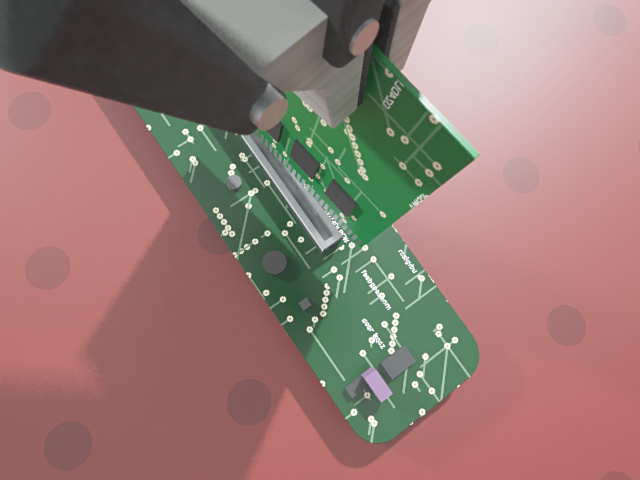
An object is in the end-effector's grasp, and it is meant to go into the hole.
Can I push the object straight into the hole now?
Not yet. Swing the object's top 9° to the left and 5° toward the viewer, pivoting on its leading end. Roll it 8° clockwise, as seen from its top. Shift the object 6 mm to the left and 8 mm away from the viewer. Then guide it straight in.
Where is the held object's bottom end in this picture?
[290, 168]
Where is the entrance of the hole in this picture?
[270, 155]
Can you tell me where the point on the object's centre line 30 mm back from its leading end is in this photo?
[308, 113]
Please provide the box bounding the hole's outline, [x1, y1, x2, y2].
[209, 74, 333, 241]
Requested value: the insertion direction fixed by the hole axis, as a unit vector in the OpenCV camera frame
[-0.07, 0.16, 0.98]
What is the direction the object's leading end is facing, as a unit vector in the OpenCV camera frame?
[-0.22, 0.26, 0.94]
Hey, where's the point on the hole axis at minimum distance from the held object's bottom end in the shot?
[268, 145]
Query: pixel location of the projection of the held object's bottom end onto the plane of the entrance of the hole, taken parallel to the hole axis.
[290, 177]
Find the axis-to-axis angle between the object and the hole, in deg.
10°
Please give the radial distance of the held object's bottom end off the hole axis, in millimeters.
10 mm
